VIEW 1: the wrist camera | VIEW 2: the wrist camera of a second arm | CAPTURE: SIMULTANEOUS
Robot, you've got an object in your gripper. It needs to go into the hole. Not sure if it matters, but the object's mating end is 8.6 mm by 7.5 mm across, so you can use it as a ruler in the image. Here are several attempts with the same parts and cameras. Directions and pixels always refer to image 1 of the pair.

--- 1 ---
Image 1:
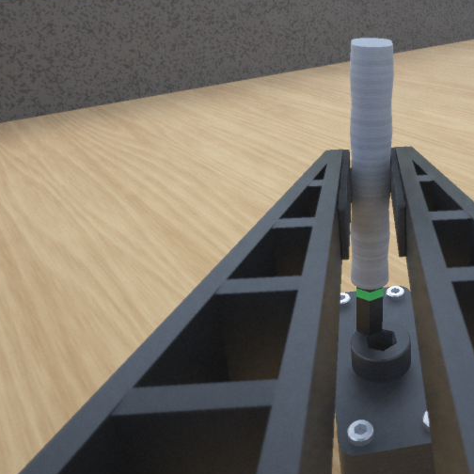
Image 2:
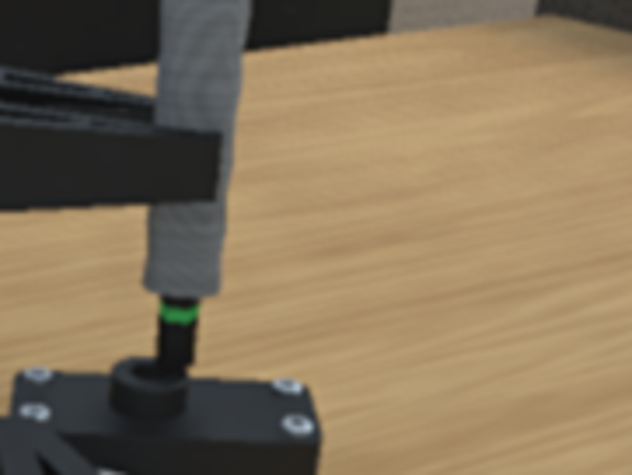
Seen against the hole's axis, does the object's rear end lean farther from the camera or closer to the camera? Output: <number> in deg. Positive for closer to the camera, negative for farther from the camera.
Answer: 0
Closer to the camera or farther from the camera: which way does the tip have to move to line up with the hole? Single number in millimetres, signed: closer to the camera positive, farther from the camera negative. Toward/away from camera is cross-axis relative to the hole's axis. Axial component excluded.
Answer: 4.9
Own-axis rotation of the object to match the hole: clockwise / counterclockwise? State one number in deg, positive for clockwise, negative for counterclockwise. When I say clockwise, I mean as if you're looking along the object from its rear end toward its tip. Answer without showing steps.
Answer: -7
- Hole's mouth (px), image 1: [380, 339]
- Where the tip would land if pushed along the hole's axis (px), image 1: [369, 328]

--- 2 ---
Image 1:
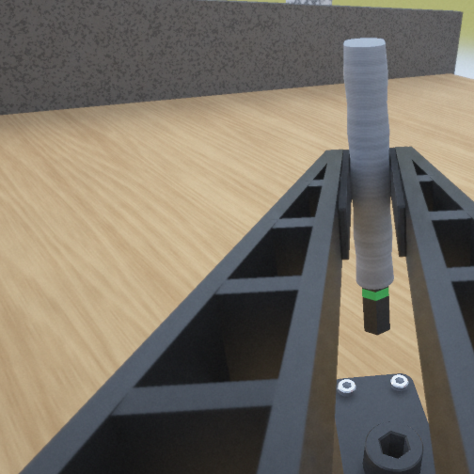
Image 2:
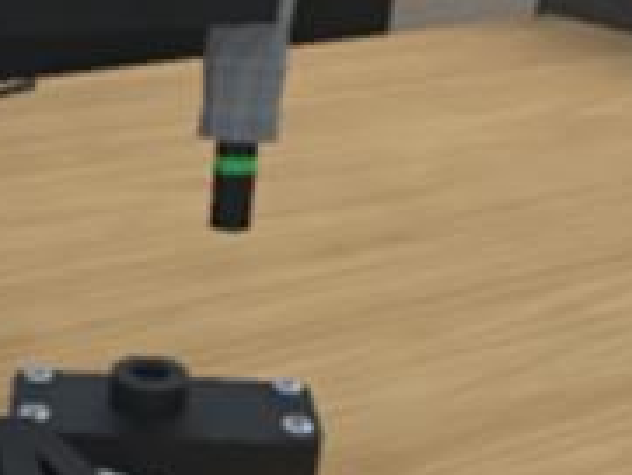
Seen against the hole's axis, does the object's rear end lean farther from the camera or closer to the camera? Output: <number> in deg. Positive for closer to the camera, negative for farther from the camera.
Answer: 2
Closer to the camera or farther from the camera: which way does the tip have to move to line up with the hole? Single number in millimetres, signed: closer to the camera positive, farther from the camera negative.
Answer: 12.0
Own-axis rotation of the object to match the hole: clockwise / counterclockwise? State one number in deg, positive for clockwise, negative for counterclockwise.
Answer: -10
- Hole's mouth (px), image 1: [394, 444]
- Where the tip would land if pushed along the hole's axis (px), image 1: [368, 408]
